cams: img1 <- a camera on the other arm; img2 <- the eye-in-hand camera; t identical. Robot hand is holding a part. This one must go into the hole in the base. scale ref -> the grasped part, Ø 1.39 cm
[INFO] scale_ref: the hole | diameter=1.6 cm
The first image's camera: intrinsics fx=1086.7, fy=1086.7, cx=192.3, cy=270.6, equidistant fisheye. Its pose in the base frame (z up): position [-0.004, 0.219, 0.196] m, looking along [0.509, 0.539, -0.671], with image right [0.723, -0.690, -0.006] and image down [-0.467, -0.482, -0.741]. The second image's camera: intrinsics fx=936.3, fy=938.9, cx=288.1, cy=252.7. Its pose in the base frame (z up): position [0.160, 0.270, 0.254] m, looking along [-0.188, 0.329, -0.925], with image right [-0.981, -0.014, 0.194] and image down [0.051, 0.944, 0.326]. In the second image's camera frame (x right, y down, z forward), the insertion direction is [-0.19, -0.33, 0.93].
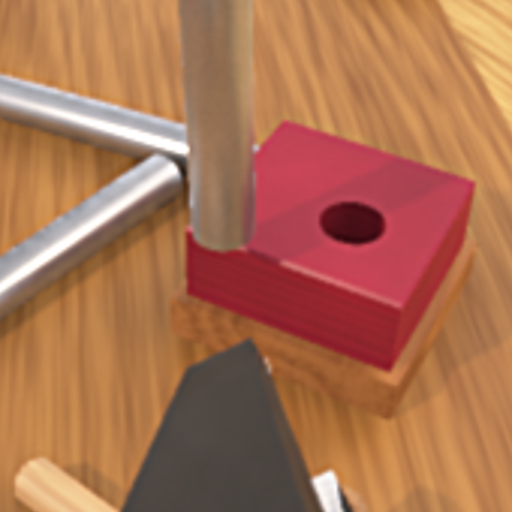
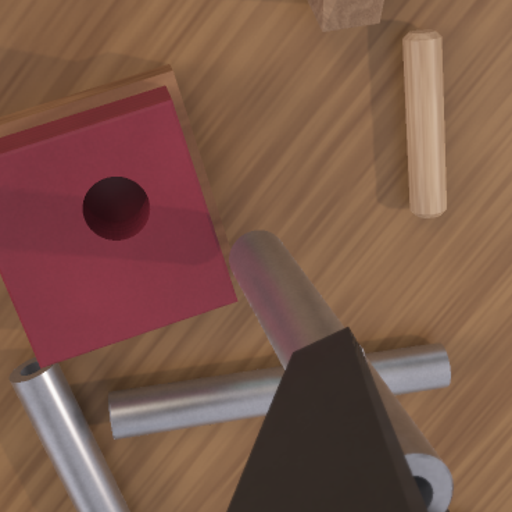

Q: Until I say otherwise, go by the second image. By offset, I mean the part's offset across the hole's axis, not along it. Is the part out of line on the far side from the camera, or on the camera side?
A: On the far side from the camera, 18.5 mm.

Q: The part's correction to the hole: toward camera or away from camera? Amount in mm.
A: Toward camera, 18.5 mm.

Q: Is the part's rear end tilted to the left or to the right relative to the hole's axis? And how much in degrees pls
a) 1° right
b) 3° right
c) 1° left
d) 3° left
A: b
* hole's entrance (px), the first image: (352, 222)
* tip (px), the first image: (224, 229)
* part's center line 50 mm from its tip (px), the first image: (216, 31)
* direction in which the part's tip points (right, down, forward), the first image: [0.05, 0.72, 0.69]
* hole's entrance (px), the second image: (116, 208)
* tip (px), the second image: (257, 257)
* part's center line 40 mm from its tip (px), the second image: (299, 324)
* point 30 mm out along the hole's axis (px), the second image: (120, 249)
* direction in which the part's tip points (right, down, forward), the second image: [-0.24, -0.33, 0.91]
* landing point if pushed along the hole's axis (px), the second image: (250, 243)
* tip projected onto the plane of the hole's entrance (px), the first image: (223, 265)

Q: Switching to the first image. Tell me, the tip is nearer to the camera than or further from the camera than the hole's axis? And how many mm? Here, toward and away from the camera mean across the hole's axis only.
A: nearer, 18.3 mm

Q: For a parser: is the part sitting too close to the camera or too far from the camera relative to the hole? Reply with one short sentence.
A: It is too close to the camera.
